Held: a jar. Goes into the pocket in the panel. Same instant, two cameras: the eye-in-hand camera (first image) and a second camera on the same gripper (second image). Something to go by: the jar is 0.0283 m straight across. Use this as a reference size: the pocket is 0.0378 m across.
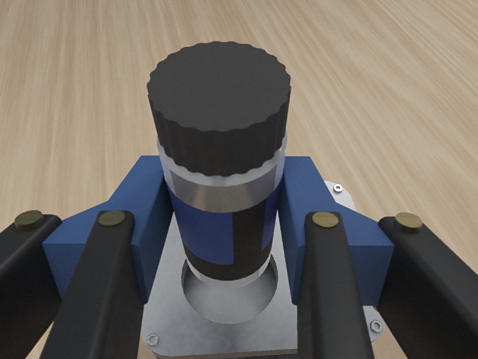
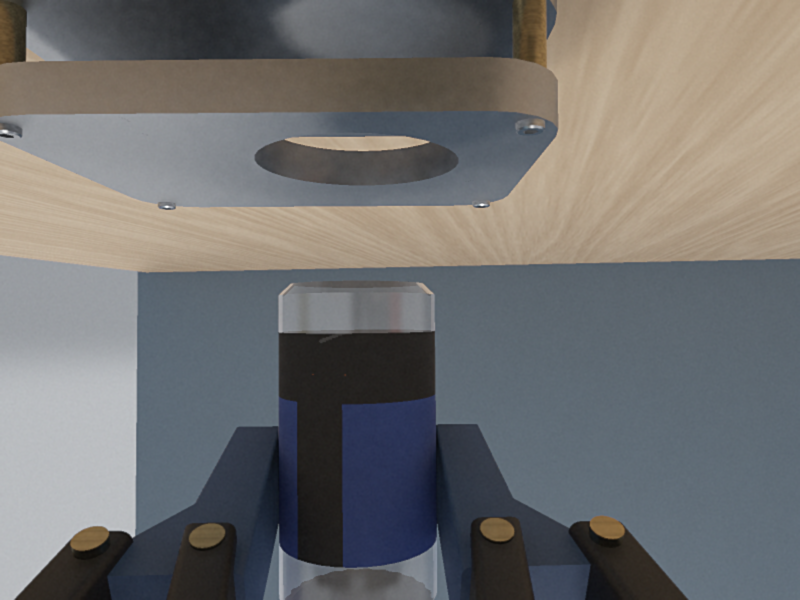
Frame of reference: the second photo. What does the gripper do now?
It's lined up and straight, so slide it straight in.
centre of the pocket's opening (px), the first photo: (229, 273)
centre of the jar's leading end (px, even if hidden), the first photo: (228, 250)
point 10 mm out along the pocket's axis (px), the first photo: (229, 262)
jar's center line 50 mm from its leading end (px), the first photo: (223, 149)
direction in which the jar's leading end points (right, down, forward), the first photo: [0.00, 0.61, 0.79]
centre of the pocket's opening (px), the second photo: (357, 163)
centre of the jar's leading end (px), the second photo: (357, 284)
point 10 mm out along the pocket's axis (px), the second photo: (357, 216)
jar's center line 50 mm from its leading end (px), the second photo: (358, 559)
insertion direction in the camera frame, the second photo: [0.00, -1.00, 0.03]
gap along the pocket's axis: 23 mm
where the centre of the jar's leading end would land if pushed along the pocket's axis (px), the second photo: (357, 161)
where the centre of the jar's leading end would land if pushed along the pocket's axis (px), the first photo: (229, 277)
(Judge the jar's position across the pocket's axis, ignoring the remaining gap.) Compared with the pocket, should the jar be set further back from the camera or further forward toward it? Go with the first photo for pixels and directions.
Further back
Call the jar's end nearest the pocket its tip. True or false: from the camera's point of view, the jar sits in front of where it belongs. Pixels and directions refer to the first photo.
True
